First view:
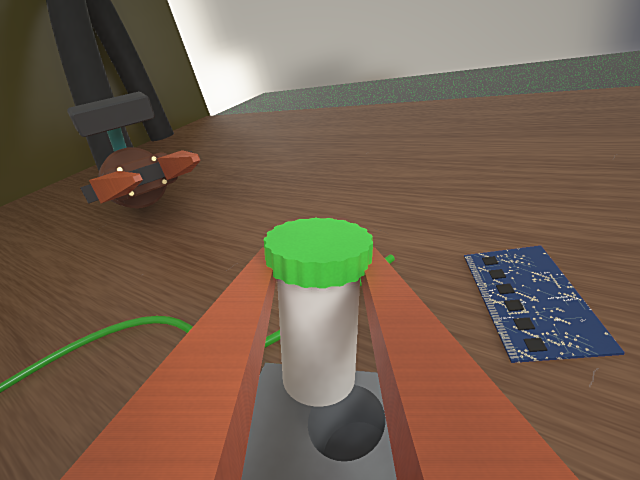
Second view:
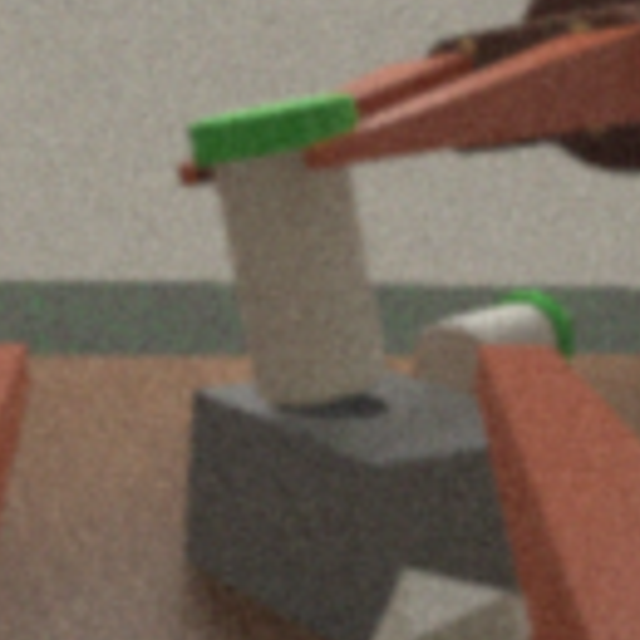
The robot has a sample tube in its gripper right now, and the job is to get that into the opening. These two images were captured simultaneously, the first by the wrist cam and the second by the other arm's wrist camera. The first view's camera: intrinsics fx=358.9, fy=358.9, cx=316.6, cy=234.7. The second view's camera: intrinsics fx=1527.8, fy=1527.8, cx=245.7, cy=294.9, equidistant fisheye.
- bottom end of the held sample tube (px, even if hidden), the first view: x=318, y=378
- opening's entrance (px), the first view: x=345, y=419
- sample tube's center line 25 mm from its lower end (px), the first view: x=318, y=325
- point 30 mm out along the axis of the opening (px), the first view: x=329, y=366
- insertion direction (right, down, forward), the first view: [0.22, 0.83, 0.52]
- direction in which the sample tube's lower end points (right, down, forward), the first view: [0.00, 0.91, 0.41]
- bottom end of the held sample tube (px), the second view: x=323, y=389
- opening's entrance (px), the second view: x=325, y=401
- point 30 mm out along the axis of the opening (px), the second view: x=336, y=268
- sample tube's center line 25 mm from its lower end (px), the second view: x=301, y=274
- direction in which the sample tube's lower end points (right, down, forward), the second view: [0.19, 0.97, 0.16]
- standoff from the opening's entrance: 6.8 mm
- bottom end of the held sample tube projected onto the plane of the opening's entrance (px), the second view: x=320, y=420
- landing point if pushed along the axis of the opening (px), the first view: x=322, y=388
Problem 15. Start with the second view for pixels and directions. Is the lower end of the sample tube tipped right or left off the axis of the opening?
right
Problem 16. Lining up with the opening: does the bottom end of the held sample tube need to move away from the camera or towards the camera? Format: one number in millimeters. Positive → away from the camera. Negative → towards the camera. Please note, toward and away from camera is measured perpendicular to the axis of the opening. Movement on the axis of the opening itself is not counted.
16.1
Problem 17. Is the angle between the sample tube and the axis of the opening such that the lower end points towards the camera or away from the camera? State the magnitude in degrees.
0°
